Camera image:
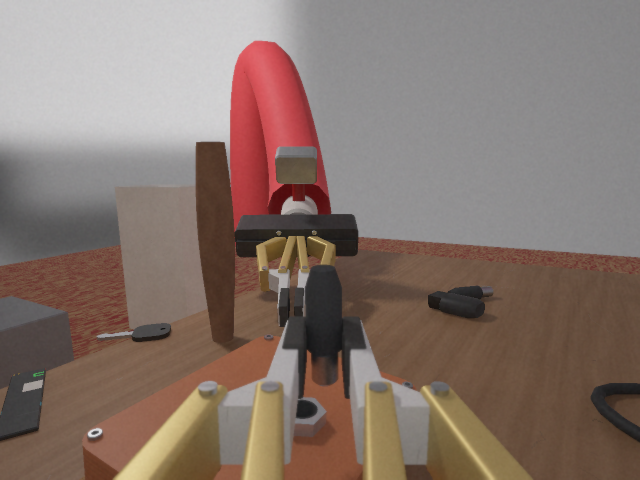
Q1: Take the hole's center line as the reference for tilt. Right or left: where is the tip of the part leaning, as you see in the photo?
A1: right
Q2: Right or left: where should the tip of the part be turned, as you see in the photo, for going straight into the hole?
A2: left
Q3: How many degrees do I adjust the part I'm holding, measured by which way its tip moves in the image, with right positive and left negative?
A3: -5°
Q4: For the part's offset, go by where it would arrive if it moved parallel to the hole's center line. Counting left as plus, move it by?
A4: 8 mm
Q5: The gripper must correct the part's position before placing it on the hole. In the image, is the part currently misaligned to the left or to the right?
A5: To the right
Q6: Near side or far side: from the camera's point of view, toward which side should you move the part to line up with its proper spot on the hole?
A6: Far side
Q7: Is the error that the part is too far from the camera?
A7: No
